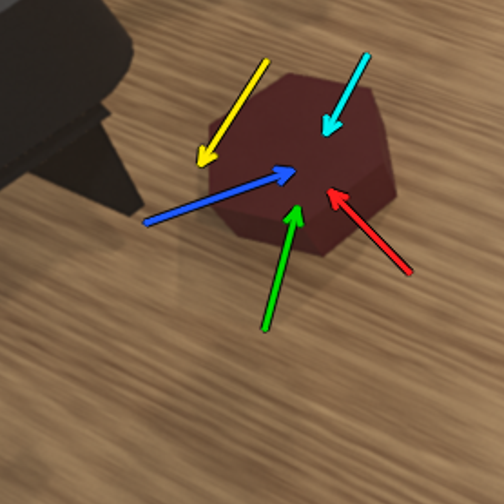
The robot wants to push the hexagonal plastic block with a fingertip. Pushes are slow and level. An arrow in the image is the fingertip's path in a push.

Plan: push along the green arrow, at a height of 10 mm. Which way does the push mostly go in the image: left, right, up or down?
up

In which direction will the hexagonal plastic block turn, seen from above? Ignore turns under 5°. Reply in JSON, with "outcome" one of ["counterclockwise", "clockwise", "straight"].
{"outcome": "straight"}
